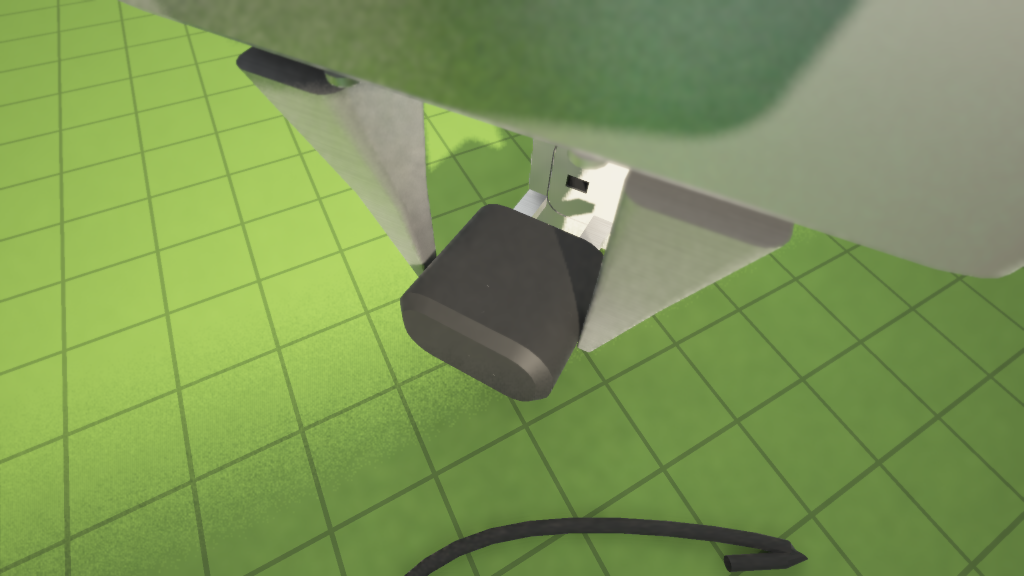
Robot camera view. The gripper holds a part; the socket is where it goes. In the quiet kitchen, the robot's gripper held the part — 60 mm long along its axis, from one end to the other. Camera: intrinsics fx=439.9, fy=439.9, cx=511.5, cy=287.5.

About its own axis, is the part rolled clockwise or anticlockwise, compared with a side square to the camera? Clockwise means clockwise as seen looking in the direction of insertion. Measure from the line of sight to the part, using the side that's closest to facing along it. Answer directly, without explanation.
anticlockwise
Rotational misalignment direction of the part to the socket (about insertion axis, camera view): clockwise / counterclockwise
counterclockwise
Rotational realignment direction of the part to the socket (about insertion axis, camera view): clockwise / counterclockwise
clockwise
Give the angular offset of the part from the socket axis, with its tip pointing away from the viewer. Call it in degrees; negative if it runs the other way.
4
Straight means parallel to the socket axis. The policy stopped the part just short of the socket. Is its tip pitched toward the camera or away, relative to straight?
Its tip is pitched away from the camera.
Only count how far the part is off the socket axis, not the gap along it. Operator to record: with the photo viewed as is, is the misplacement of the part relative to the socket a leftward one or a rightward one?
Leftward
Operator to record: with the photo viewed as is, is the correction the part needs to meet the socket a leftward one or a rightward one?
Rightward
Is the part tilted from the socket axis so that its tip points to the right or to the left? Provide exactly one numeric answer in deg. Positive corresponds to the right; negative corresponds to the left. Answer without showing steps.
4
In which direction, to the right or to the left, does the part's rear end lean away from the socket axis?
left
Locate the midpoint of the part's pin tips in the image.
[569, 209]
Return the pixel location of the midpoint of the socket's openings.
[609, 195]
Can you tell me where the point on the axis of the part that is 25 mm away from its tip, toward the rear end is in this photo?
[533, 261]
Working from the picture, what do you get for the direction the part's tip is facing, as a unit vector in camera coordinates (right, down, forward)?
[0.48, -0.68, 0.55]
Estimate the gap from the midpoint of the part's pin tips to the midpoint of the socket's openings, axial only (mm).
11.6
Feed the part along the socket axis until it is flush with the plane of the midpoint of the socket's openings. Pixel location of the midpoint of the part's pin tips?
[583, 186]
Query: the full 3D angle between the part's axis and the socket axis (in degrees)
6
